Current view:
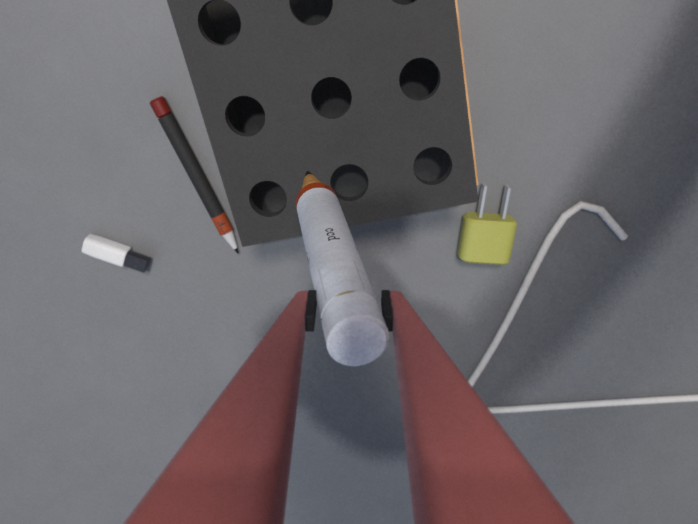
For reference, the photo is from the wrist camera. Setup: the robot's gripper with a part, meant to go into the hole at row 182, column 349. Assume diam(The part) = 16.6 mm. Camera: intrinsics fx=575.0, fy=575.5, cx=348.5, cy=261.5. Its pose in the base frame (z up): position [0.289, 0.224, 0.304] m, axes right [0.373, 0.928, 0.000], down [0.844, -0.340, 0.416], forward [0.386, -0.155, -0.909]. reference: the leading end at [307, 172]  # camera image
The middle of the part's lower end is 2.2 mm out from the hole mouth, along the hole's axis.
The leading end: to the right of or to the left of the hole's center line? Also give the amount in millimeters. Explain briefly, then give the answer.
Leading end at [307, 172], hole at [349, 182]
Gap along the axis ≈ 2.2 mm
Pushed straight in, it lands at [308, 171]
Its miss has a component of 42.3 px to the left
Scale that way ≈ 2.23 px/mm
Offset = 42.3 / 2.23 = 19.0 mm
Answer: 19.0 mm left
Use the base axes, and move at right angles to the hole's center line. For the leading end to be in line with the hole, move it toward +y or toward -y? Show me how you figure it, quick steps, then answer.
Move to the right ≈ 19.0 mm, along [0.49, 0.87, 0.00]
Move away from the viewer ≈ 3.0 mm, along [0.87, -0.49, 0.00]
y: 19.0 × 0.87 + 3.0 × -0.49 = 15.1 mm
Answer: +y
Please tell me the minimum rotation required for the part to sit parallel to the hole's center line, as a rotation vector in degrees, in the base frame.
[7, -8, 0]
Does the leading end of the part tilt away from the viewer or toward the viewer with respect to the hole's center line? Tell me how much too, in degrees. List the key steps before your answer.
If it were straight, the part would be seen about 16° from end-on
It's seen about 21° from end-on
Its tail end leans 21 - 16 = 5° away from the viewer, so its leading end points toward the viewer
Answer: 5° toward
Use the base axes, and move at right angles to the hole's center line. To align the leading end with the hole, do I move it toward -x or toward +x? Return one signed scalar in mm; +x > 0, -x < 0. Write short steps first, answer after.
Move to the right ≈ 19.0 mm, along [0.49, 0.87, 0.00]
Move away from the viewer ≈ 3.0 mm, along [0.87, -0.49, 0.00]
x: 19.0 × 0.49 + 3.0 × 0.87 = 11.9 mm
Answer: +11.9
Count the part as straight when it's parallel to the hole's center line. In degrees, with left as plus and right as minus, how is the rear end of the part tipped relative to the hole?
-10°
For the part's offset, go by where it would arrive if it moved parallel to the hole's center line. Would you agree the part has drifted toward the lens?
Yes
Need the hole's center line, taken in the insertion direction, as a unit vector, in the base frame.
[0.00, 0.00, -1.00]
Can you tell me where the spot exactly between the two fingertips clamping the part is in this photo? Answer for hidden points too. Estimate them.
[348, 296]
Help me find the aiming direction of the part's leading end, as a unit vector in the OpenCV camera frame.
[-0.17, -0.49, 0.86]
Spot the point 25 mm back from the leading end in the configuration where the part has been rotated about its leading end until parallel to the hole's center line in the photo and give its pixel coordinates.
[303, 189]
